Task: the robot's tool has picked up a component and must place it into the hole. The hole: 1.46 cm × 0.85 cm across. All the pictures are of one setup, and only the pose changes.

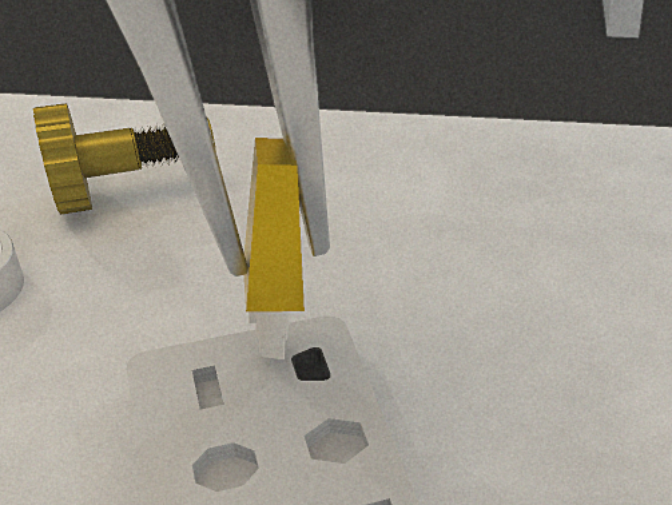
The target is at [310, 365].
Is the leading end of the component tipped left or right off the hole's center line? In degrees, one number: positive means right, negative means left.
-7
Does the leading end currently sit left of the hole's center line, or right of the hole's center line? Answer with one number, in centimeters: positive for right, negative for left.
-1.03
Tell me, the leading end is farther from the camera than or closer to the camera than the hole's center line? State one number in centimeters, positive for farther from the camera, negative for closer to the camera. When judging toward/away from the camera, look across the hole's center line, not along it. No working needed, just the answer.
0.68

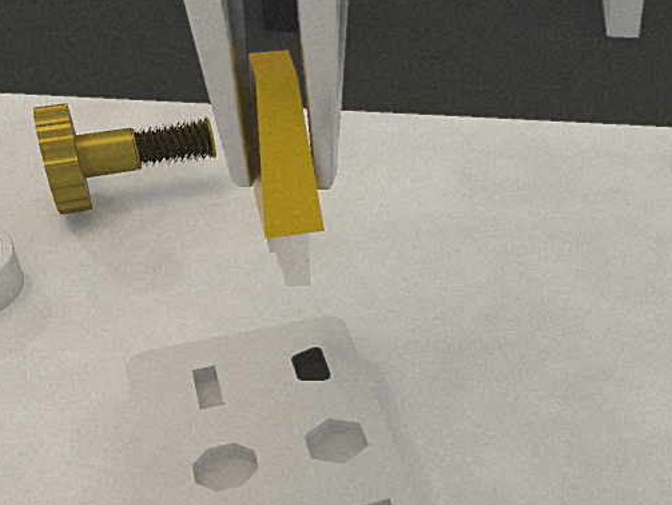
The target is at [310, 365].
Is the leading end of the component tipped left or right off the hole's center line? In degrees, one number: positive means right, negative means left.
0
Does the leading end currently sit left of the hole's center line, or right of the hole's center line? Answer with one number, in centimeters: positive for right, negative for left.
-0.12
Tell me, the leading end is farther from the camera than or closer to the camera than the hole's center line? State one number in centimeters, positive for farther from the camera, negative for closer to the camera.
1.08

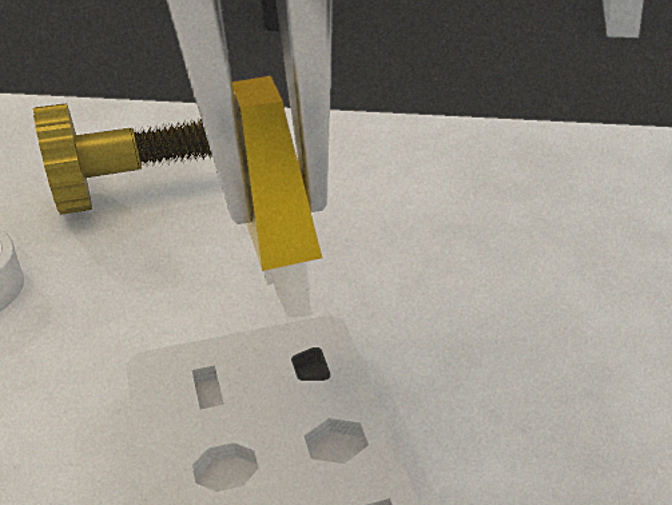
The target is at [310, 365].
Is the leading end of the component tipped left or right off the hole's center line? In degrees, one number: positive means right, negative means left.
3
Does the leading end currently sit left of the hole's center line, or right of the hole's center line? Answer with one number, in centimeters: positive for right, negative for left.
-0.21
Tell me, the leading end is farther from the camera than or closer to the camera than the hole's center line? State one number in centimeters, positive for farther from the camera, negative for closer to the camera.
-0.11

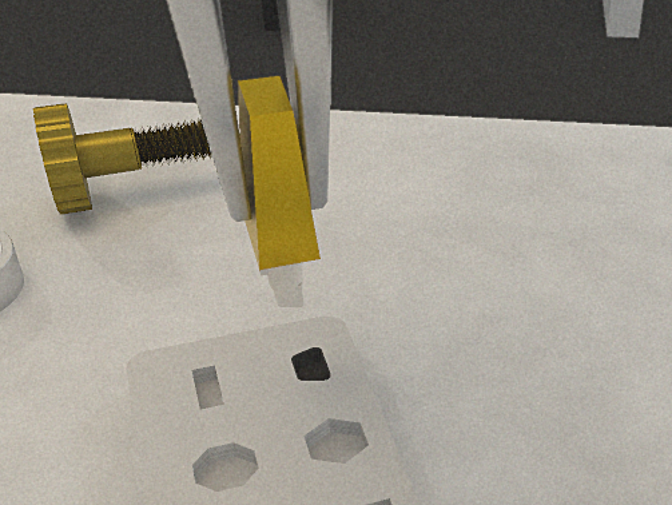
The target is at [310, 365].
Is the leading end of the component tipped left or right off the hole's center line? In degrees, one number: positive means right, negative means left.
-1
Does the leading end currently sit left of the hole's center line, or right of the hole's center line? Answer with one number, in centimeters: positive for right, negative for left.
-0.40
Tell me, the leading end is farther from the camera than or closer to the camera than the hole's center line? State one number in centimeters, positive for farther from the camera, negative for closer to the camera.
0.11

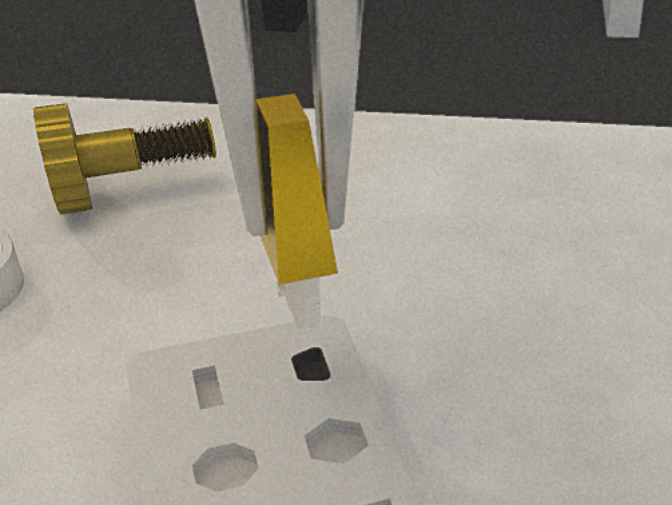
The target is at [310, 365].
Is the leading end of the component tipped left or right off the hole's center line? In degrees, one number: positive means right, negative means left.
0
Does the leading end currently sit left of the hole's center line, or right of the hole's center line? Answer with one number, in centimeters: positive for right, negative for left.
0.02
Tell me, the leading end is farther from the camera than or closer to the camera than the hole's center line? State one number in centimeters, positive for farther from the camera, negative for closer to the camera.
-0.04

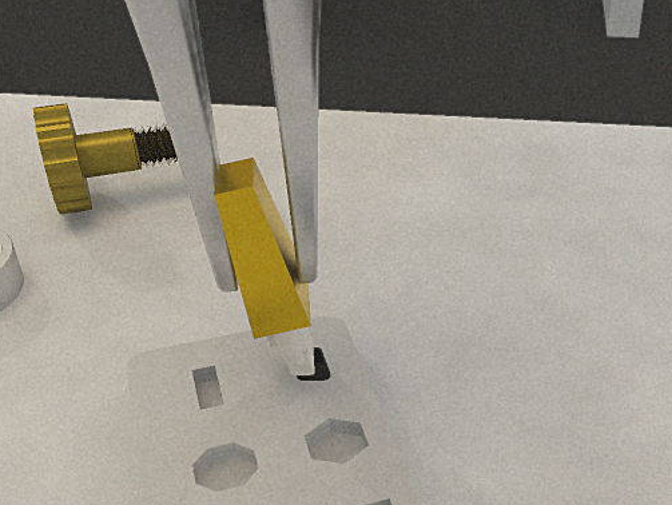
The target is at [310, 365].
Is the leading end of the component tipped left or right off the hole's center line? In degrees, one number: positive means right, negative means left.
10
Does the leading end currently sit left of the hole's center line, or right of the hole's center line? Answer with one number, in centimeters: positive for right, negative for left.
-0.21
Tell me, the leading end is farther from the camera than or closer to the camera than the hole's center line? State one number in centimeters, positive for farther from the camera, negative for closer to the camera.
-0.08

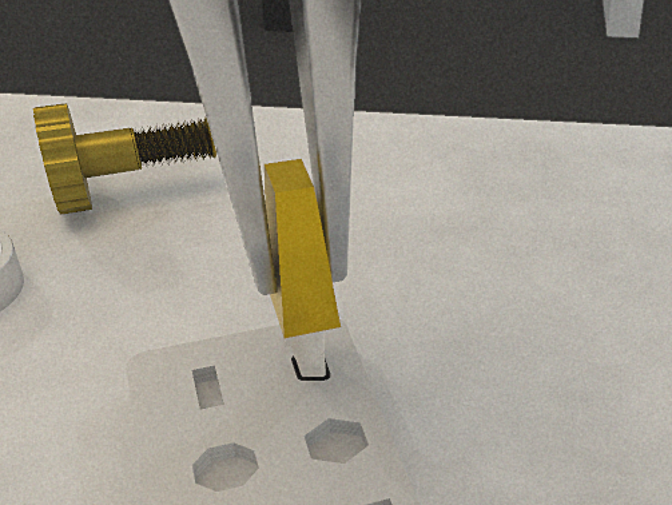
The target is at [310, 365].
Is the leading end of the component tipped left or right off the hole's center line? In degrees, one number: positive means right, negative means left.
0
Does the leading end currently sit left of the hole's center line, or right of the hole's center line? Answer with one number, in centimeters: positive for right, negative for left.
0.00
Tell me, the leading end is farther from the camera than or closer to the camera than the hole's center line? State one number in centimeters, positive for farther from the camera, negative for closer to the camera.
0.00

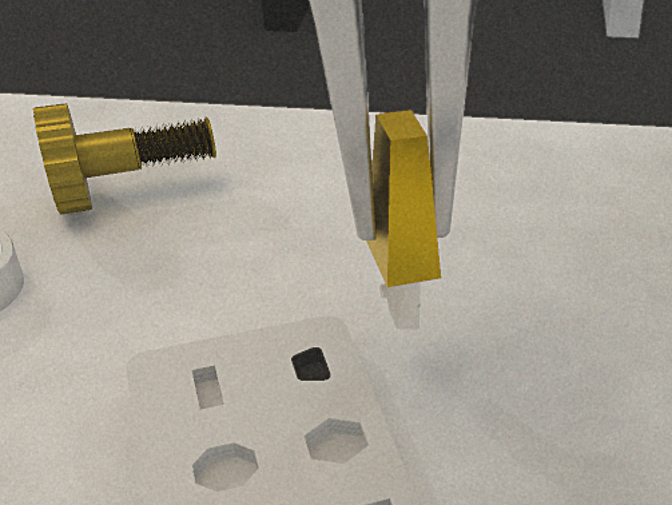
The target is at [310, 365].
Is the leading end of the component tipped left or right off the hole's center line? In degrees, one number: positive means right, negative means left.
-1
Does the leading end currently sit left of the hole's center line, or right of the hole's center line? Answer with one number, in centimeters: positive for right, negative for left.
2.83
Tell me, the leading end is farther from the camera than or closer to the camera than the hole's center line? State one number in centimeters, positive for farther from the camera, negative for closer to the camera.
0.88
